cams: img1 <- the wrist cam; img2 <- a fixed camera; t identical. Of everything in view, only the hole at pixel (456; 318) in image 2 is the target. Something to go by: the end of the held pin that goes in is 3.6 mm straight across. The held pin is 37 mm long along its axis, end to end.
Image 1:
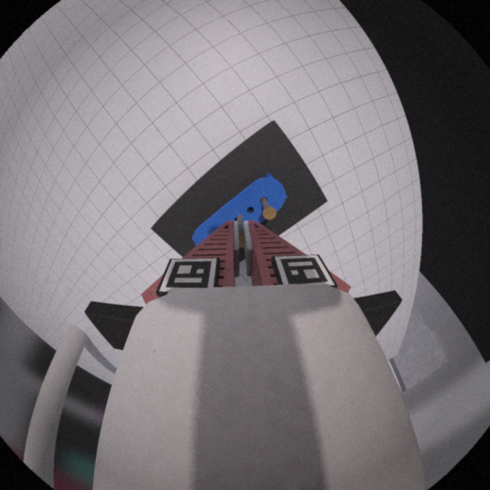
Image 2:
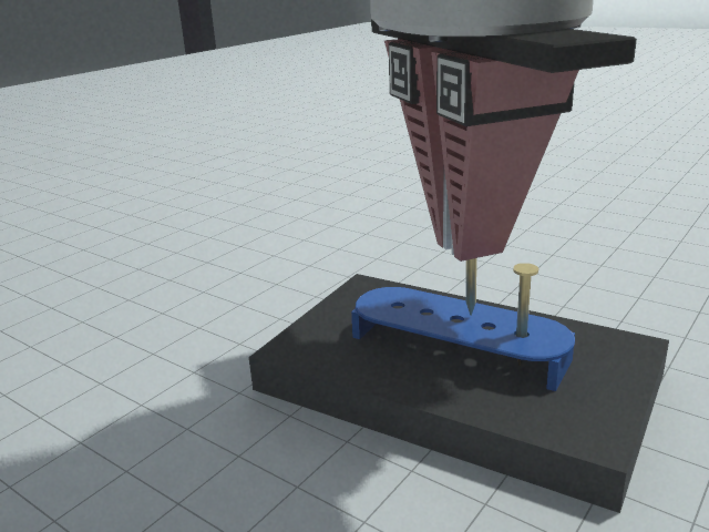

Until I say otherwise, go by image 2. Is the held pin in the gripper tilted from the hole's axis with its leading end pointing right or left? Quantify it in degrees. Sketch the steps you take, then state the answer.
Leading end at [470, 315]
20 mm back along its center line: [471, 263]
If it were straight, that would be at [472, 263]
The difference has a component of 1.0 px left
At about 3.0 px/mm, that's 1.0 / 3.0 = 0.3 mm
Its tail end leans asin(0.3 / 20) = 1° that way, so its leading end points right
Answer: 1° right
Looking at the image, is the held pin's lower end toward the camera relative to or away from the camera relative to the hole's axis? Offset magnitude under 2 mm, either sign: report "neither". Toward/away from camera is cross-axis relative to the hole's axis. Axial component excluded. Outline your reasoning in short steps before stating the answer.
Image 2: leading end at [470, 315], hole at [456, 318]
Image 1: leading end at [239, 214], hole at [237, 219]
Let g be the gap along the axis, d the offset away from image 2's camera, and s the offset to the right in image 2
s ≈ 4.8 mm
In image 2 it looks 1.4 mm out along the axis: 0.87 g + 0.49 d - 0.01 s = 1.4
In image 1 it looks 1.4 mm across the axis (right is positive): -0.85 d + 0.52 s = 1.4
Solving: g = 0.9 mm, d = 1.3 mm
Answer: neither
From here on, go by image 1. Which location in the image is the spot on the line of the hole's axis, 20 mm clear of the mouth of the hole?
[238, 232]
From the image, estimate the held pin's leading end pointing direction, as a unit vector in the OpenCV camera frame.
[-0.04, -0.55, 0.83]
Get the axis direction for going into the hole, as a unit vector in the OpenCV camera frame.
[-0.04, -0.53, 0.85]
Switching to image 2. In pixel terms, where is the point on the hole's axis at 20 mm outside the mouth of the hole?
[457, 267]
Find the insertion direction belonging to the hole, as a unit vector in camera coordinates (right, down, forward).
[0.05, 0.91, 0.42]
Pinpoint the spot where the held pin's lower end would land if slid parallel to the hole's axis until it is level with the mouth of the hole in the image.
[470, 317]
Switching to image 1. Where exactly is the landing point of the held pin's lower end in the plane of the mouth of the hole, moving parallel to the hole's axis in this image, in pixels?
[239, 213]
